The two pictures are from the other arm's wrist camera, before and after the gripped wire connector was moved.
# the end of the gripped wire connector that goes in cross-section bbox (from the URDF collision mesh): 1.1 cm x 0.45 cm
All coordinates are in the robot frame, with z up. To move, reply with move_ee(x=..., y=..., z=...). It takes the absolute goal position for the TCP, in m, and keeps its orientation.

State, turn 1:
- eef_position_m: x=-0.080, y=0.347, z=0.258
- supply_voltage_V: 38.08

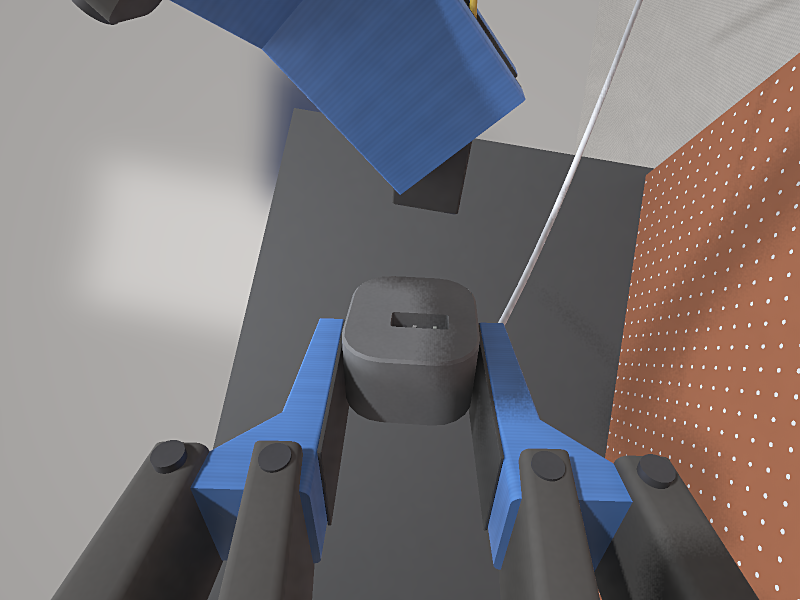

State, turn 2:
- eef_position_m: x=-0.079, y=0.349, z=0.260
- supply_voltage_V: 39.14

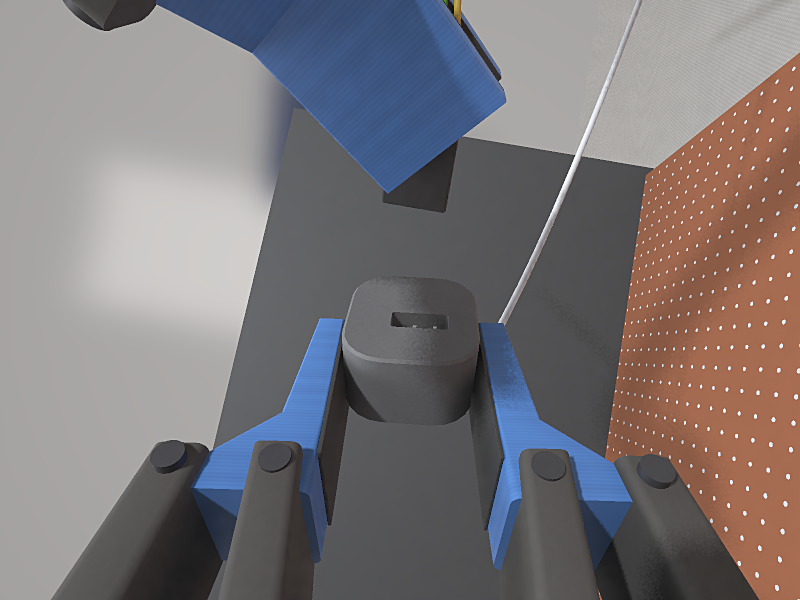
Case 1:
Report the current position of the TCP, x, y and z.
x=-0.079, y=0.349, z=0.260
